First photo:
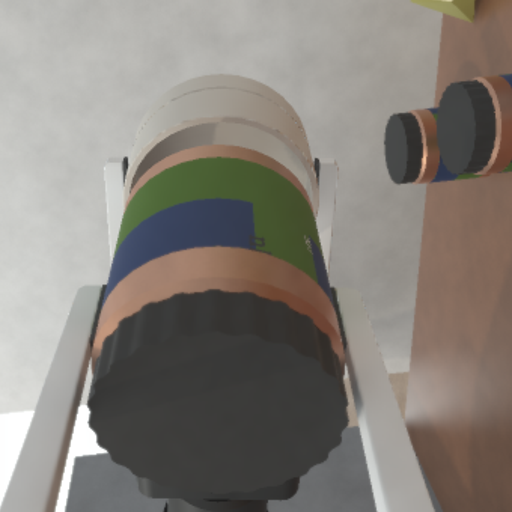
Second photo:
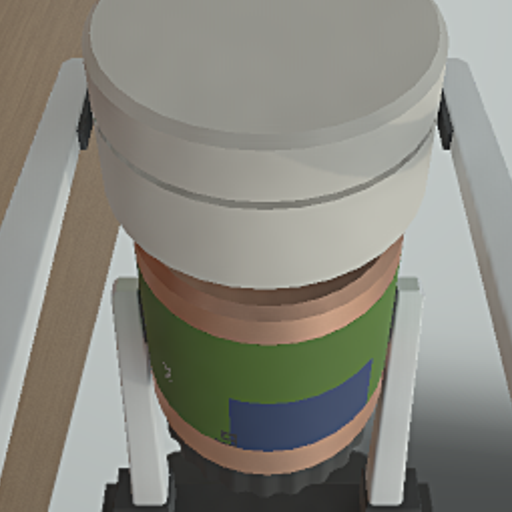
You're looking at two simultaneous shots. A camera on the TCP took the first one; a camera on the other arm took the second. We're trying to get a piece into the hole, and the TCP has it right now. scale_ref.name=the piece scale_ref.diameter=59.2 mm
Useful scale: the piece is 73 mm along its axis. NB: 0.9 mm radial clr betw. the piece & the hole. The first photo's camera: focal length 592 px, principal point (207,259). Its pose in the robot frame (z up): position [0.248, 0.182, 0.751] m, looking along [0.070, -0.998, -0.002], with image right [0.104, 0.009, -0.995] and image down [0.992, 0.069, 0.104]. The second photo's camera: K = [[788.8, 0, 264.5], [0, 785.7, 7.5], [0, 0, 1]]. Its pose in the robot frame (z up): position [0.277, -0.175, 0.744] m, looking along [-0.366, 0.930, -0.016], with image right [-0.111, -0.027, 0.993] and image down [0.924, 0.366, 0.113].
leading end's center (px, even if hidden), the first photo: (218,226)
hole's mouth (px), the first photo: (220,206)
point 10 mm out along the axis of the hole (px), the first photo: (220,224)
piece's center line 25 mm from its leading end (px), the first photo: (218,278)
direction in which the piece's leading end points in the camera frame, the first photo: [0.02, -0.62, 0.78]
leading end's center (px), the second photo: (268,194)
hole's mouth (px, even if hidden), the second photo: (265,153)
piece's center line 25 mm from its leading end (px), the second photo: (267,268)
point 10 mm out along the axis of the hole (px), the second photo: (265,187)
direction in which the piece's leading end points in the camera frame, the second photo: [0.00, -0.83, -0.56]
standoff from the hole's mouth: 13.7 mm
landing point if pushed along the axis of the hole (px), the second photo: (268,148)
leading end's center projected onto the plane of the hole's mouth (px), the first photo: (218,203)
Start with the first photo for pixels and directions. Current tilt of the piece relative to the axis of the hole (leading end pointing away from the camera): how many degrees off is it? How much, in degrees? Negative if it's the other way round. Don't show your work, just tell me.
0
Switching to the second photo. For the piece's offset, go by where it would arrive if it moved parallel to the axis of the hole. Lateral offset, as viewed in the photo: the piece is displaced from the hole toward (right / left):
Right
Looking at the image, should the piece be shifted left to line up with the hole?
Yes
